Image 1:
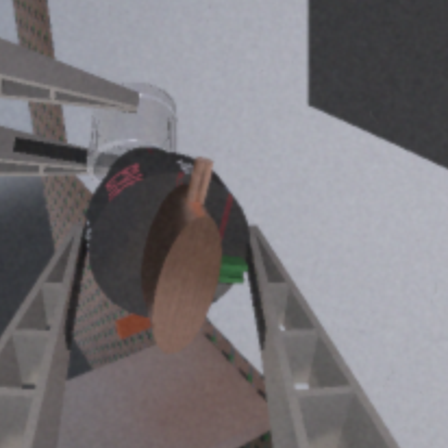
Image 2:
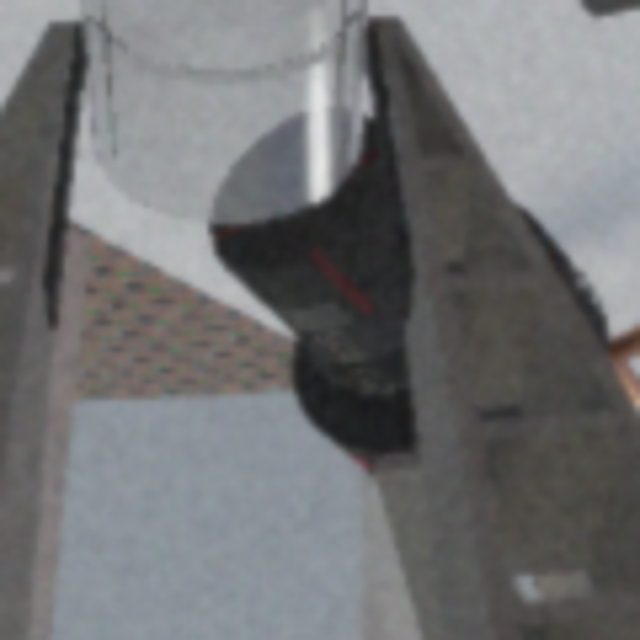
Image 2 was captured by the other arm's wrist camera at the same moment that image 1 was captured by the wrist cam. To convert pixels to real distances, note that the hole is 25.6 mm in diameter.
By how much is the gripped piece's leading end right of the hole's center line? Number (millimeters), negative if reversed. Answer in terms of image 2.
7.4
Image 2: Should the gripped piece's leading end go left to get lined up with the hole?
Yes
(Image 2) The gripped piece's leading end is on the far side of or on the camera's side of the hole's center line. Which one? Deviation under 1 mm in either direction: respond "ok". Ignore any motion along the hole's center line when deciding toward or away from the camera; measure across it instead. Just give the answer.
Far side
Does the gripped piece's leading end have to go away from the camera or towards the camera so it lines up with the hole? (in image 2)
Towards
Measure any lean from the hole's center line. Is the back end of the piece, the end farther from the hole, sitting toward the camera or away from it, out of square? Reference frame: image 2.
Away from it
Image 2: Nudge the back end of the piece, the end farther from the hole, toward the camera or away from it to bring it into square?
Toward the camera
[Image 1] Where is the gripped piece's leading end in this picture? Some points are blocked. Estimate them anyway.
(144,184)
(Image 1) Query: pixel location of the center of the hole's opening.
(132,169)
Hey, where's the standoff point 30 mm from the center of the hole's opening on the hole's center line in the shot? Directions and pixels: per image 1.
(128,250)
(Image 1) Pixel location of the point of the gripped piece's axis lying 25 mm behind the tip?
(157,216)
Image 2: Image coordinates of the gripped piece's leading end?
(291,186)
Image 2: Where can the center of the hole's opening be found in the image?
(226,134)
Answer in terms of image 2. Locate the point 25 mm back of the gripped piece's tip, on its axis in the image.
(401,298)
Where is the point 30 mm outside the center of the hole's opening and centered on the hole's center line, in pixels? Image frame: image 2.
(229,317)
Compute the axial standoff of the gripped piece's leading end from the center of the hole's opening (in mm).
10.5
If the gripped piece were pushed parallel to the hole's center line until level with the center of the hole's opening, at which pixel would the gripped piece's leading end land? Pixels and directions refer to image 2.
(292,117)
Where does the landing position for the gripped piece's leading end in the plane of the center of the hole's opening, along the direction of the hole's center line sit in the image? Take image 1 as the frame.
(145,157)
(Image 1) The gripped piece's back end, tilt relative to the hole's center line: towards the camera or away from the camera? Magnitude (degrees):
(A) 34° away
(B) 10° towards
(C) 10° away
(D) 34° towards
D
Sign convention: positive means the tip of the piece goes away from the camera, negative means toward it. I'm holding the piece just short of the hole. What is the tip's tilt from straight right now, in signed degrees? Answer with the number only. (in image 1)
34
